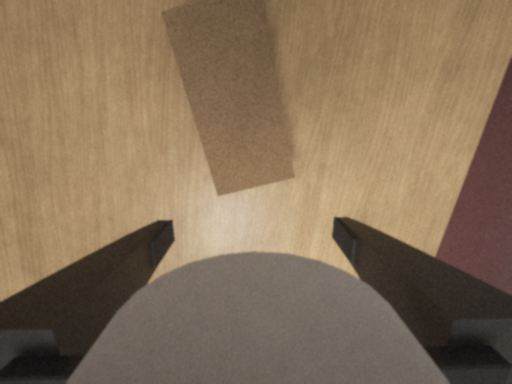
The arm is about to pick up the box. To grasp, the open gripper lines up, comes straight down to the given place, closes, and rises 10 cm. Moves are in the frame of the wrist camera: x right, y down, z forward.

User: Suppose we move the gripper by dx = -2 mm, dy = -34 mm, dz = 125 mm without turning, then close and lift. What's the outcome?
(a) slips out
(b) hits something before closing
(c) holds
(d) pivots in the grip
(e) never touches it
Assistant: a
